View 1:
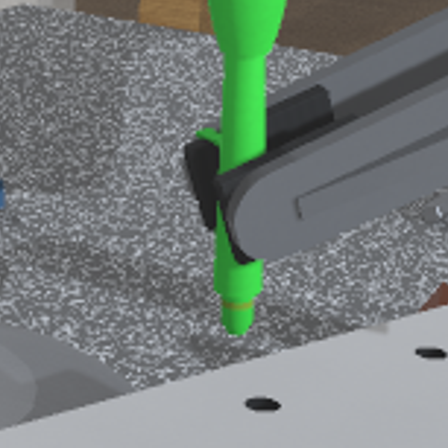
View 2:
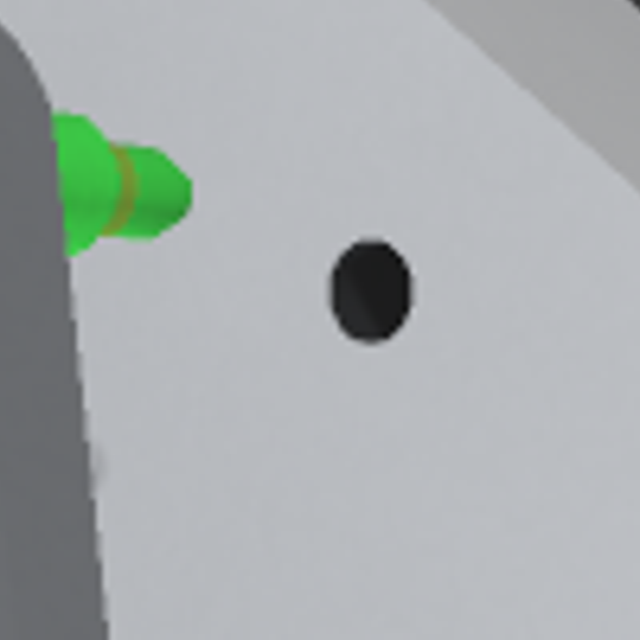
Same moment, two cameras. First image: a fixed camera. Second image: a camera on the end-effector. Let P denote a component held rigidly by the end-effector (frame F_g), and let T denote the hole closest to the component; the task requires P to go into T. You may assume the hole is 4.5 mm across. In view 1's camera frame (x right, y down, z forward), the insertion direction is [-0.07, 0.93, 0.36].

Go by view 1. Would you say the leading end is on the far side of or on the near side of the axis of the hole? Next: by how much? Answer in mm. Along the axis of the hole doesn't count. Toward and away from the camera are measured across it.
near side, 2 mm
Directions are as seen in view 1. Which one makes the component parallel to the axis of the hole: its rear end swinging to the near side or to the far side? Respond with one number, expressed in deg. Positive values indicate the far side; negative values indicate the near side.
6
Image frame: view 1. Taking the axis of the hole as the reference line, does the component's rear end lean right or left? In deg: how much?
left, 2°
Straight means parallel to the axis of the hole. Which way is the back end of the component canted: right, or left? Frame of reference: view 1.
It's canted left.
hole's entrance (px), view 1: [262, 404]
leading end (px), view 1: [236, 331]
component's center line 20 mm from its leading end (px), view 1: [241, 181]
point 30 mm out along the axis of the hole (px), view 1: [282, 177]
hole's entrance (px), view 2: [370, 291]
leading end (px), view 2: [174, 196]
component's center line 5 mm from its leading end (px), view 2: [85, 187]
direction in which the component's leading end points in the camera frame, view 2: [0.81, 0.11, 0.57]
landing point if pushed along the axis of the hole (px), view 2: [327, 207]
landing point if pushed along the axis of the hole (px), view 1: [230, 408]
